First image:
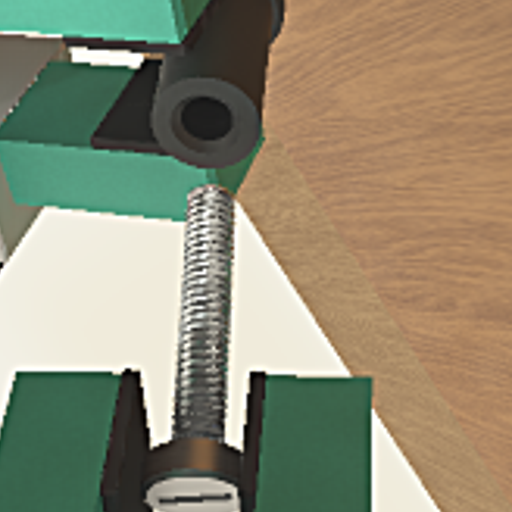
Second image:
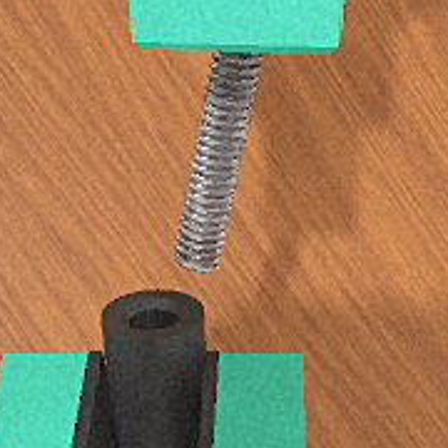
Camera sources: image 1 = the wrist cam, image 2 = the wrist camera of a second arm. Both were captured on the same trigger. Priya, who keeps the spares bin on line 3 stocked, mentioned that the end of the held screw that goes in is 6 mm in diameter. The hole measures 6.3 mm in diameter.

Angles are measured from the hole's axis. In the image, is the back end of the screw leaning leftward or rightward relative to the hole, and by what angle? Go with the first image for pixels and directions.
Rightward, 4°

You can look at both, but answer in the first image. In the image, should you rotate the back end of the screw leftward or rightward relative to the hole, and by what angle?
Leftward, 4°

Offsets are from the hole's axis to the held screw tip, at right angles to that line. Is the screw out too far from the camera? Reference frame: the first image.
Yes

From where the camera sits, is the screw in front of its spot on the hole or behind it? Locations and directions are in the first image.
behind

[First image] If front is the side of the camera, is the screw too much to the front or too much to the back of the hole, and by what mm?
Too much to the back, 5.4 mm.

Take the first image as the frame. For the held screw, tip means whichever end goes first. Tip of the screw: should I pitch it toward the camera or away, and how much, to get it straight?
Away, 12°

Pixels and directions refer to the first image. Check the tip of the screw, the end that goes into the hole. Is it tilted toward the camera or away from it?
Toward the camera

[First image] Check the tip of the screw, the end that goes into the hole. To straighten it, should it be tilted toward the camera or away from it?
Away from it

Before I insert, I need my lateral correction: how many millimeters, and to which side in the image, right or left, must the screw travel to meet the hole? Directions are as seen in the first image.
2.0 mm, left
